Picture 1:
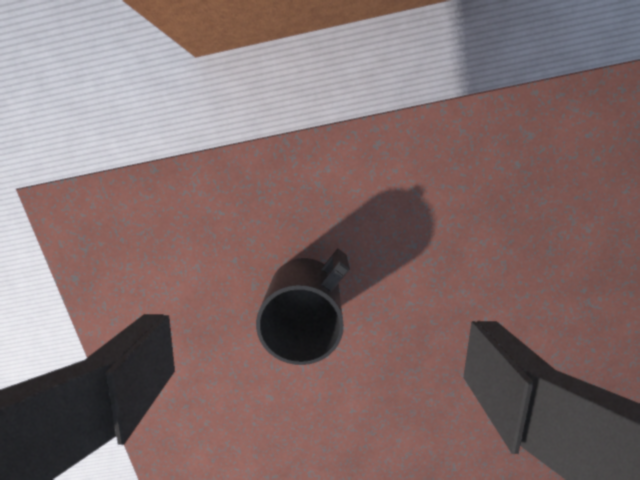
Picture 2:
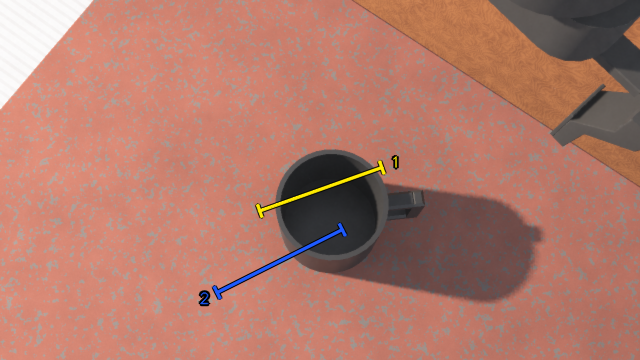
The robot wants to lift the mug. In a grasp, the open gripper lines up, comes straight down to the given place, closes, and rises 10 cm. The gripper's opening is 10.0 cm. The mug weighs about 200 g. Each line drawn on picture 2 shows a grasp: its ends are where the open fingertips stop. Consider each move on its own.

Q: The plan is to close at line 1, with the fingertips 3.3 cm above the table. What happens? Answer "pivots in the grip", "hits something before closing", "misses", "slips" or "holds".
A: holds

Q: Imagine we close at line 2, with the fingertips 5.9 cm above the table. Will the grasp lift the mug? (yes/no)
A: yes
